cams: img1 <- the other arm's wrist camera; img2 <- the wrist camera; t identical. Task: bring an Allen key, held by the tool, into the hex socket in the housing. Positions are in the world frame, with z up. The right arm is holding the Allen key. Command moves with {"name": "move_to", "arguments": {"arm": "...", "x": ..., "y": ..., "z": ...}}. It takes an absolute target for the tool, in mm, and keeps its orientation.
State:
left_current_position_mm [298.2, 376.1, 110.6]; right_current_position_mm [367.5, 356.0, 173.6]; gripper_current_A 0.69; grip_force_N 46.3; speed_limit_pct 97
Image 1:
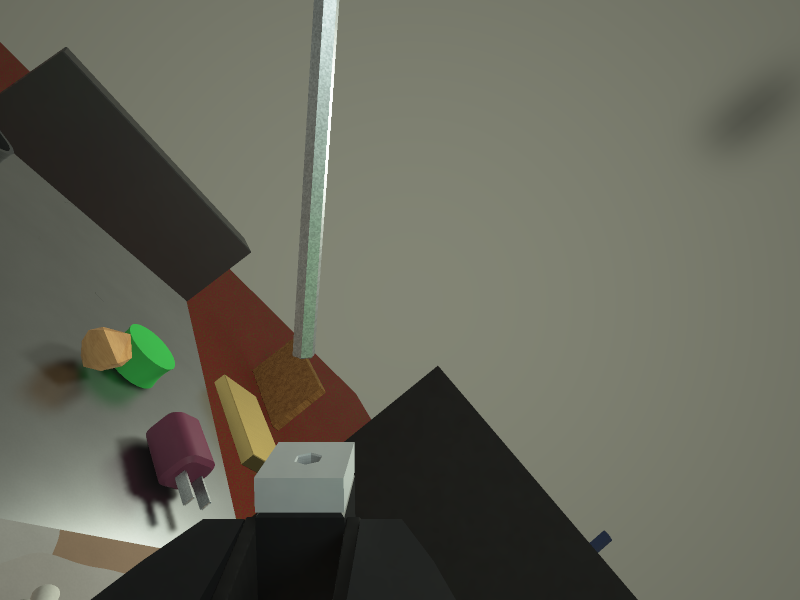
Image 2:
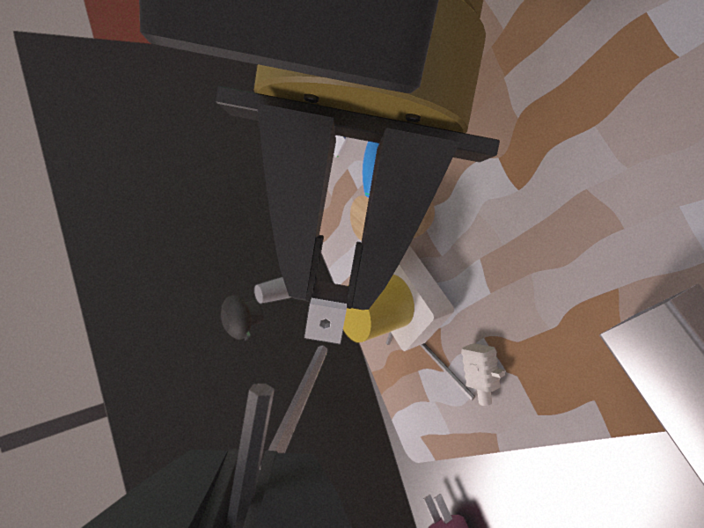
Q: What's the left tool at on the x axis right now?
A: 298.2
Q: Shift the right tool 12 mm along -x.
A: {"name": "move_to", "arguments": {"arm": "right", "x": 355.5, "y": 356.0, "z": 173.6}}
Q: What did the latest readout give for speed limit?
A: 97%
